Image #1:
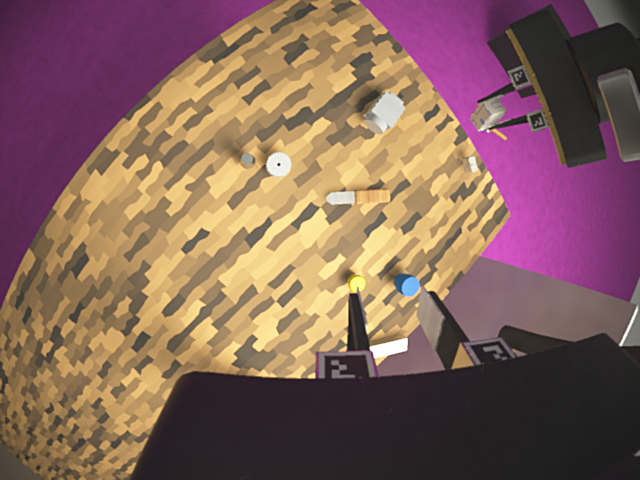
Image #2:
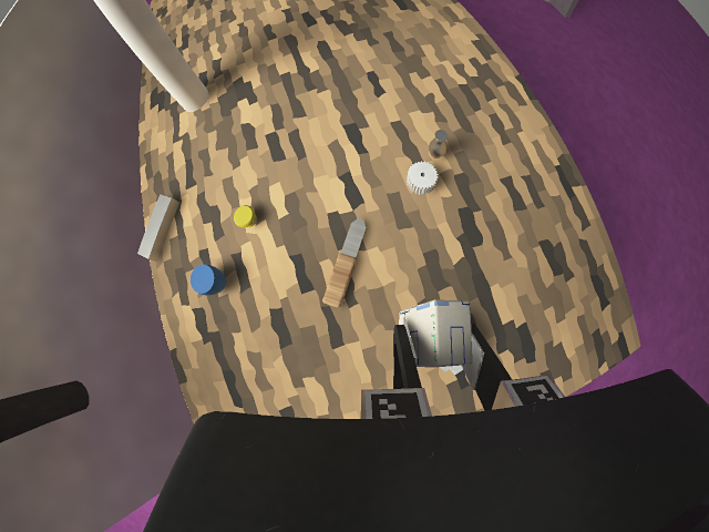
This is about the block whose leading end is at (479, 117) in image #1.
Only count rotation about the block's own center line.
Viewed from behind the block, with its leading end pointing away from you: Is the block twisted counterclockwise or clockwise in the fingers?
Clockwise
